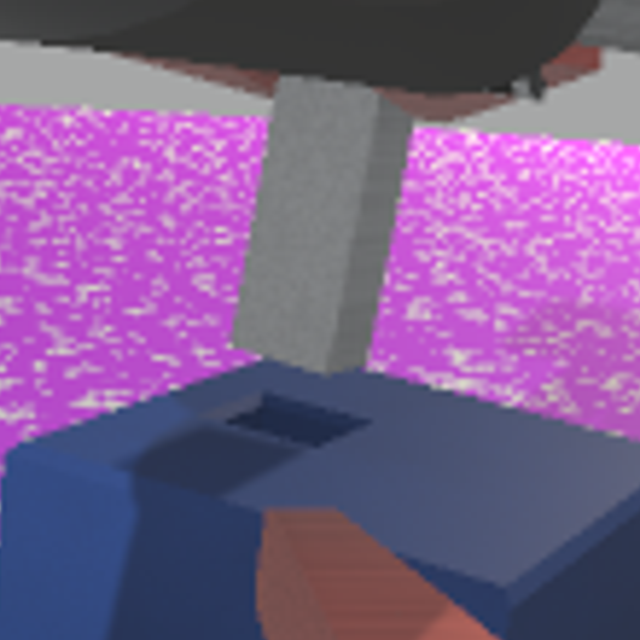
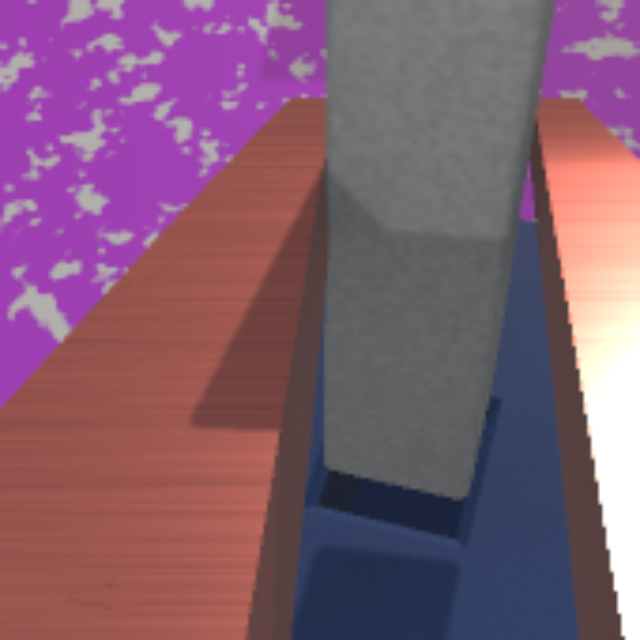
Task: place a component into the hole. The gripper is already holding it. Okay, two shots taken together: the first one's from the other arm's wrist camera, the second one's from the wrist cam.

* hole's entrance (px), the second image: (404, 452)

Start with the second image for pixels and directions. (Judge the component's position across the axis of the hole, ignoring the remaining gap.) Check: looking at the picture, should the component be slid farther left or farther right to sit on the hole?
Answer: Farther left

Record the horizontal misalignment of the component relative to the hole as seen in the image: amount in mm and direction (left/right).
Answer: 0.7 mm right
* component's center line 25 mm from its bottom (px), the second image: (424, 267)
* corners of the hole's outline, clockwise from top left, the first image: (211, 415), (265, 395), (361, 421), (311, 443)
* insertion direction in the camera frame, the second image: [0.00, 0.69, 0.73]

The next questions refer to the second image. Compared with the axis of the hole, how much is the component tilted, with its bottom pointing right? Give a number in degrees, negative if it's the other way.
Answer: -4

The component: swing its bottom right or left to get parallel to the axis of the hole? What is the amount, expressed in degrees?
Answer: 4 degrees right

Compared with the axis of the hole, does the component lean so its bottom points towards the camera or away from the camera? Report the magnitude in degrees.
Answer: 3 degrees towards

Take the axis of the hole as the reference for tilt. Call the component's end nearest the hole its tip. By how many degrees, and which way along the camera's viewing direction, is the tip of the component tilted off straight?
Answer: 3° toward the camera
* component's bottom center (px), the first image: (298, 354)
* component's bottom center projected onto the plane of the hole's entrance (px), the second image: (411, 465)
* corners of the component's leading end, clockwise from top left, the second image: (359, 349), (493, 378), (466, 501), (321, 467)
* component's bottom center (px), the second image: (410, 421)

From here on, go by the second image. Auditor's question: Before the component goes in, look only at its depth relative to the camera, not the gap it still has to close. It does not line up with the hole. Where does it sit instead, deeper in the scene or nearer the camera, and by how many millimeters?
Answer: Nearer the camera, 1.6 mm

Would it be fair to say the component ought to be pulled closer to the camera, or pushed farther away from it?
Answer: pushed
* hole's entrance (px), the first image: (287, 418)

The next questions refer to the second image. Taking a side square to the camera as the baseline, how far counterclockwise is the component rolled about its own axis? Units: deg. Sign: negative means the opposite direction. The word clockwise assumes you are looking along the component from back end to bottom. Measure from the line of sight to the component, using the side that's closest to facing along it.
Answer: -9

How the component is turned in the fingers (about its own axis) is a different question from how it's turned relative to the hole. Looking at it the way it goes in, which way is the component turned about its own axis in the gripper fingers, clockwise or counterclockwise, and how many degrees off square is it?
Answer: 12° clockwise

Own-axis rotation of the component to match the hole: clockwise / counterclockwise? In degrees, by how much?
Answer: 2 degrees clockwise
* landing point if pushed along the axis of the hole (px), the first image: (290, 422)
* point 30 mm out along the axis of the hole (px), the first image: (312, 203)
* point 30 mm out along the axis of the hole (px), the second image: (399, 295)
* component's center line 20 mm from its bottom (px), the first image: (326, 210)

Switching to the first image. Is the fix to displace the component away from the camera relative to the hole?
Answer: Yes

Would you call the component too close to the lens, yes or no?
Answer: Yes
